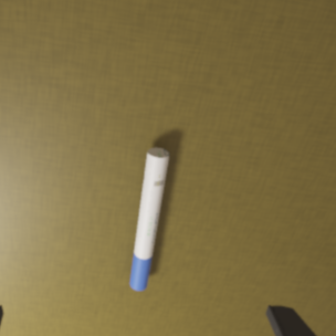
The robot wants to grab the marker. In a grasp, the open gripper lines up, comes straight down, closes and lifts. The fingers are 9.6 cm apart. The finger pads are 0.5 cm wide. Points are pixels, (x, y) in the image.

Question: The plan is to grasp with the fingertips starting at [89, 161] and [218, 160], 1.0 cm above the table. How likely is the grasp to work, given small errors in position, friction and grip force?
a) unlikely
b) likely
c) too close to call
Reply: c
